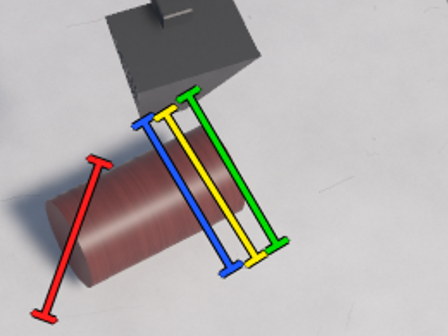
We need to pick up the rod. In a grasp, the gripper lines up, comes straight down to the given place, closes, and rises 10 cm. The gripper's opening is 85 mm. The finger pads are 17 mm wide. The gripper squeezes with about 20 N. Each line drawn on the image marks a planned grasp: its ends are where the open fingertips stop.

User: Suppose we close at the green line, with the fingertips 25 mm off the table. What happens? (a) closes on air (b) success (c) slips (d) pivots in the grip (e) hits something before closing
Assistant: b
